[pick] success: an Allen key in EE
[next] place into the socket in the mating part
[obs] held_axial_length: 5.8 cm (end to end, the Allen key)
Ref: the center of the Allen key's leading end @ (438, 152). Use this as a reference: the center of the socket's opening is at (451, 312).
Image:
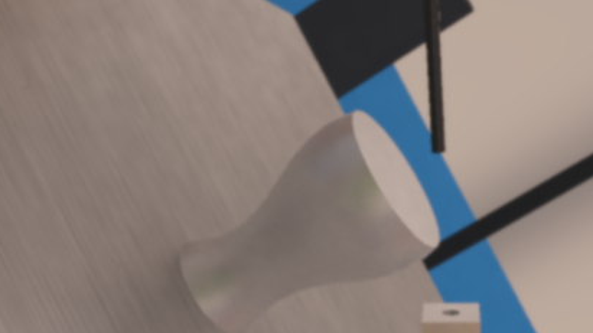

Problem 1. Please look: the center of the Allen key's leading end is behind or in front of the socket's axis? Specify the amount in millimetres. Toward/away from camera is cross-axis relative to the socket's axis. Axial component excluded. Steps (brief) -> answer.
Tip at (438, 152), socket at (451, 312)
Gap along the axis ≈ 21.9 mm
Pushed straight in, it lands at (439, 262)
Its miss has a component of 50.0 px away from the viewer
Scale that way ≈ 1.55 px/mm
Offset = 50.0 / 1.55 = 32.3 mm
Final answer: Behind, 32.3 mm
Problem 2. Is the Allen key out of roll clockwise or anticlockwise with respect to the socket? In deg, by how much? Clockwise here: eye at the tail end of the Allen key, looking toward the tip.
Unclear from this view: probably between 26° clockwise and 16° anticlockwise. I'd look again from closer, or from another side.
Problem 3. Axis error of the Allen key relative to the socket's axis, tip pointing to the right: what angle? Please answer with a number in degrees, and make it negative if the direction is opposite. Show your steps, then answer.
Tip at (438, 152)
20 mm back along its center line: (433, 43)
If it were straight, that would be at (438, 43)
The difference has a component of 5.0 px to the left
At about 5.39 px/mm, that's 5.0 / 5.39 = 0.9 mm
Its tail end leans asin(0.9 / 20) = 3° that way, so its tip points to the right
Final answer: 3
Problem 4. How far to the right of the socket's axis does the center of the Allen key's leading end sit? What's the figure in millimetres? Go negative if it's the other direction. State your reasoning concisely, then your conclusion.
Tip at (438, 152), socket at (451, 312)
Gap along the axis ≈ 21.9 mm
Pushed straight in, it lands at (439, 262)
Its miss has a component of 11.8 px to the left
Scale that way ≈ 5.41 px/mm
Offset = 11.8 / 5.41 = 2.2 mm
Final answer: -2.2
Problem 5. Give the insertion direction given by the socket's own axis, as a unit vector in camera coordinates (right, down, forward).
[0.00, 0.94, 0.35]
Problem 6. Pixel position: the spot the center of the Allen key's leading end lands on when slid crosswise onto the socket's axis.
(451, 183)
